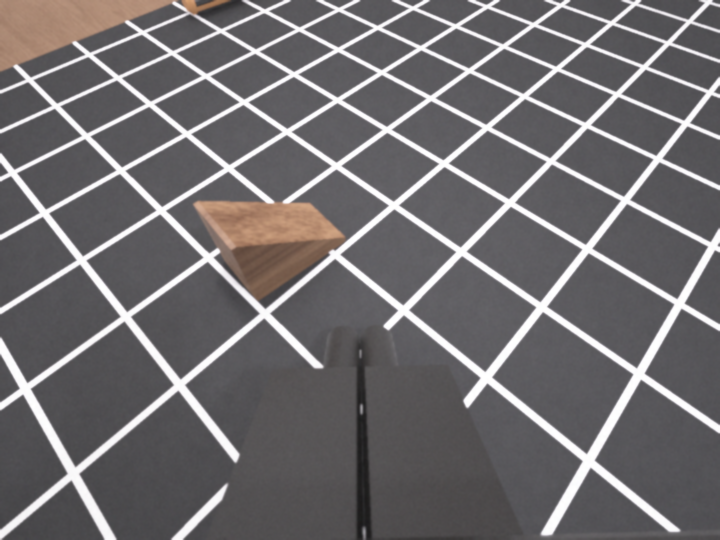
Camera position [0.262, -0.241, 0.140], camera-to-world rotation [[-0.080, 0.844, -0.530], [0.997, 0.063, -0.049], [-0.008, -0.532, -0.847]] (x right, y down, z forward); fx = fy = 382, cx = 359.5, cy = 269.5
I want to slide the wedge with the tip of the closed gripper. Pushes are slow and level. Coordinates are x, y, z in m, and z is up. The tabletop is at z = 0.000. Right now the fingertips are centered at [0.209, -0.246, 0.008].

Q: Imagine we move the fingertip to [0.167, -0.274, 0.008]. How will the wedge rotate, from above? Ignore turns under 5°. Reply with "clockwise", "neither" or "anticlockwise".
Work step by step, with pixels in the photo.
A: The push goes from [359, 339] to [303, 241].
In the photo, it goes mostly up.
The center of mass is at [267, 241]. Projected to the push's height, it's at [269, 248].
The push's line passes right of the center of mass.
Pushing up, right of the center of mass, turns it counterclockwise.
Answer: anticlockwise
